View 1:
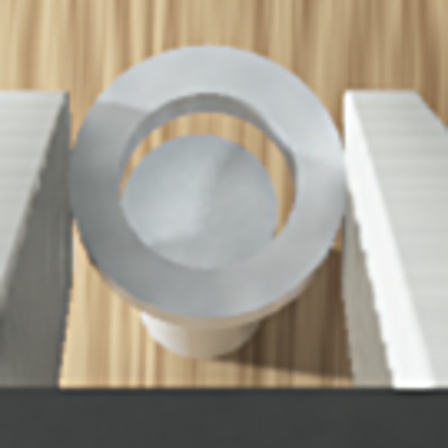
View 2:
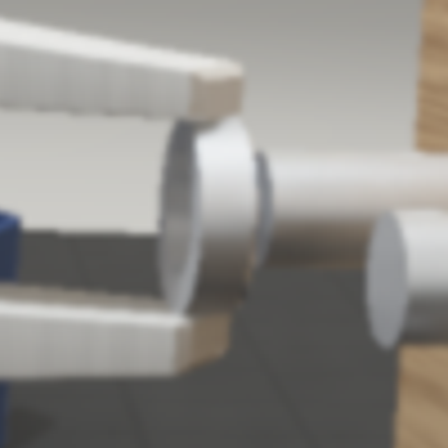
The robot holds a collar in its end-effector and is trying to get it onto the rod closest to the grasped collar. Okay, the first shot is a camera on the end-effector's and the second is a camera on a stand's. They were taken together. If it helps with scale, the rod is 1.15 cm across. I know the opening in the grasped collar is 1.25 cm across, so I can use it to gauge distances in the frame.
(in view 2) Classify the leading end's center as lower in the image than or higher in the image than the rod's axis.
lower
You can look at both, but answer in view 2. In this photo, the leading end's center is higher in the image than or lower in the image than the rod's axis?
lower
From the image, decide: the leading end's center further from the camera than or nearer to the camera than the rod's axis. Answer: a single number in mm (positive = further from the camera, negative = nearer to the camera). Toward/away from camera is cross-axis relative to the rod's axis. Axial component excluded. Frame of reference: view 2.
-0.3
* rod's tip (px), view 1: (199, 209)
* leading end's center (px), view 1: (207, 196)
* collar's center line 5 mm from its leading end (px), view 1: (207, 181)
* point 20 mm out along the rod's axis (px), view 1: (196, 138)
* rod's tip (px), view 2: (257, 208)
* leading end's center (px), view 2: (233, 215)
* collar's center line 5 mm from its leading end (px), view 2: (184, 214)
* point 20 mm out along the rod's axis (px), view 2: (61, 206)
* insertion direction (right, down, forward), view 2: [0.94, 0.09, 0.33]
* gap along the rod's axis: 2.6 mm
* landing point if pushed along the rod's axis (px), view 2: (258, 215)
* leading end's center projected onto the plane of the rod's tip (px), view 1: (207, 204)
